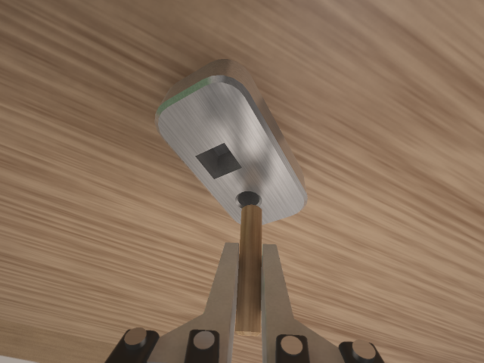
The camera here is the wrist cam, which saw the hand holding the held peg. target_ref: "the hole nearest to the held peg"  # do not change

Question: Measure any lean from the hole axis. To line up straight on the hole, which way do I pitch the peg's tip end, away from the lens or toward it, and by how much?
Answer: Away from the lens, 18.1°

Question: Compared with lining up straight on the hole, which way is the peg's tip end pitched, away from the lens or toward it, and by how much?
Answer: Toward the lens, 18.1°

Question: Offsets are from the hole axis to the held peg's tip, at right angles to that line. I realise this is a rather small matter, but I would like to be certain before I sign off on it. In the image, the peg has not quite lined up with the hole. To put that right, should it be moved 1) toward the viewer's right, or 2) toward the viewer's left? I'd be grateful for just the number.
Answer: 2

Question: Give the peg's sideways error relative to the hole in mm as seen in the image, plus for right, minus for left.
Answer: +1.6 mm

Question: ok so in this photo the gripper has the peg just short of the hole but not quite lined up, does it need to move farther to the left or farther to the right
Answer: farther to the left
